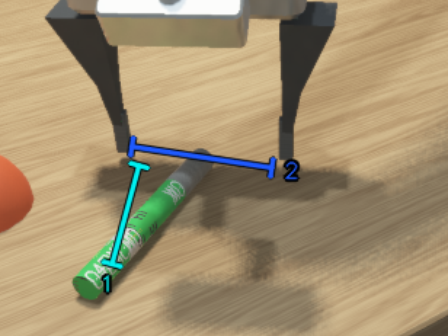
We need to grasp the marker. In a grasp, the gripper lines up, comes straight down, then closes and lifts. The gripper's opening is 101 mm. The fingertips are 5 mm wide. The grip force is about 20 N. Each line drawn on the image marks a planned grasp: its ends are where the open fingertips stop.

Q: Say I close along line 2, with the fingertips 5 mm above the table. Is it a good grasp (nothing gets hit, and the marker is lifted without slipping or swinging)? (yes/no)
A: no
